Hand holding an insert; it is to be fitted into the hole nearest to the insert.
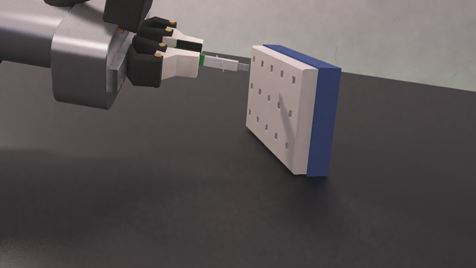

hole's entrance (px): (271, 68)
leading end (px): (248, 67)
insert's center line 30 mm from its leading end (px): (206, 60)
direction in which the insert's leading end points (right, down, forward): [0.99, 0.16, 0.04]
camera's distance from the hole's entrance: 37.1 cm
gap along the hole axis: 17.1 mm
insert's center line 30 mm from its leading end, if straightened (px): (207, 66)
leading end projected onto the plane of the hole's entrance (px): (271, 68)
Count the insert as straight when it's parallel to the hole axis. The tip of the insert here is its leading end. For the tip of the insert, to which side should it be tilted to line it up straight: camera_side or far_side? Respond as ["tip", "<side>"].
["tip", "far_side"]
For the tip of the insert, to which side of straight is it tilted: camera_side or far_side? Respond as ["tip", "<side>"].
["tip", "camera_side"]
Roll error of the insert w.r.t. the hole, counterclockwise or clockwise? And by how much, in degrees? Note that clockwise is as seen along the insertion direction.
Hard to tell from this view: somewhere between 65.0° clockwise and 12.0° counterclockwise. A closer look or another angle would help.
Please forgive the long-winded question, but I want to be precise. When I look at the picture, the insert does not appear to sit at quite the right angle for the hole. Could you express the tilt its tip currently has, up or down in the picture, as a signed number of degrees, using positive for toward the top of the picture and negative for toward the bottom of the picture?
-8.0°
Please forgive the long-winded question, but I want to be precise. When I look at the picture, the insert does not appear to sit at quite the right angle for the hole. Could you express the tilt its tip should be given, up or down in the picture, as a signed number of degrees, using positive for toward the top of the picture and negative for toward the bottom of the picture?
+8.0°
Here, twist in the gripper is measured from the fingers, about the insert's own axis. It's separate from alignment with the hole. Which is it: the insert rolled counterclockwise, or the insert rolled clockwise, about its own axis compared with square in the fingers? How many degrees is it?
Unclear from this view: somewhere between 31.0° clockwise and 47.0° counterclockwise. I'd look again from closer, or from another side.
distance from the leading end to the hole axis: 0.1 mm
